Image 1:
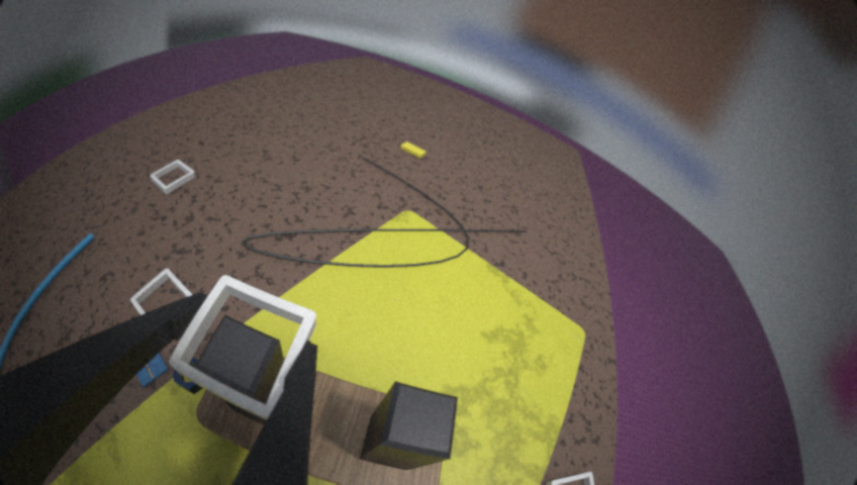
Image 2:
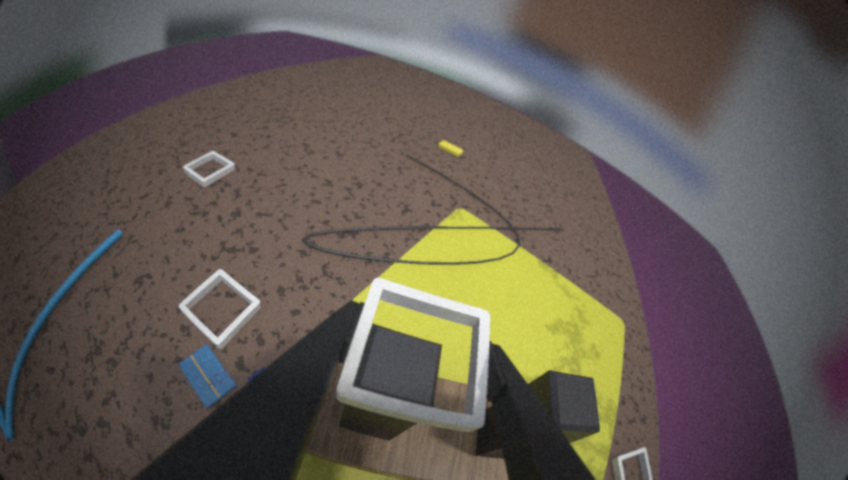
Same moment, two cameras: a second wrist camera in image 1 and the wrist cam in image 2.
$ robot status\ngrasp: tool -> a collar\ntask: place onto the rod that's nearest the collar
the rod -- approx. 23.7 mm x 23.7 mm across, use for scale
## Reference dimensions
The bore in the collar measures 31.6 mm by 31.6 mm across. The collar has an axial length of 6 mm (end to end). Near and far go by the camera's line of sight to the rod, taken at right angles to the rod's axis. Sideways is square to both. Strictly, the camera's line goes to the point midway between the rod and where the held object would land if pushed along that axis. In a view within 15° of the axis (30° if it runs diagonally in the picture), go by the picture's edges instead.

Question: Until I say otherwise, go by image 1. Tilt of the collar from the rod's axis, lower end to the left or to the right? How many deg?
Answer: right, 2.4°
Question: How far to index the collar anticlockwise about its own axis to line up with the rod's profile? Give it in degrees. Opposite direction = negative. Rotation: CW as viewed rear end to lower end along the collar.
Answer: 0.0
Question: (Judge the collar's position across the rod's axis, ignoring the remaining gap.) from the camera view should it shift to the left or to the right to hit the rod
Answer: to the left
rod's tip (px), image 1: (235, 351)
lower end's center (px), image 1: (245, 347)
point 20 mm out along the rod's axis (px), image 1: (221, 321)
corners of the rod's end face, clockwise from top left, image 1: (225, 317), (272, 339), (248, 389), (198, 363)
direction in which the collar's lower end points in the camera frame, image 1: [-0.28, 0.68, 0.67]
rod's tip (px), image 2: (402, 364)
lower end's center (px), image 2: (418, 358)
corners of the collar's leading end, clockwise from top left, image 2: (371, 288), (481, 321), (473, 433), (334, 400)
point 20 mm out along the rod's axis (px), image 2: (423, 333)
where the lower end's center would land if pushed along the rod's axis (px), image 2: (415, 361)
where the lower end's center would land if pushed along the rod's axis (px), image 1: (247, 351)
